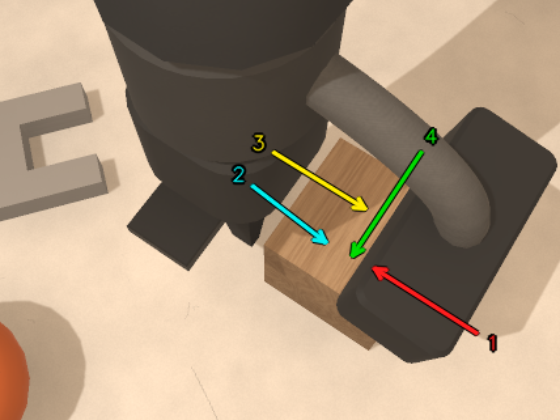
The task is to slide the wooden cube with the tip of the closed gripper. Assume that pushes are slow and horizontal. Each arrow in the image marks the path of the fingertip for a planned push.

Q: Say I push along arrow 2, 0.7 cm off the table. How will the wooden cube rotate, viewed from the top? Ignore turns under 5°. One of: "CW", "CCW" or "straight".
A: straight
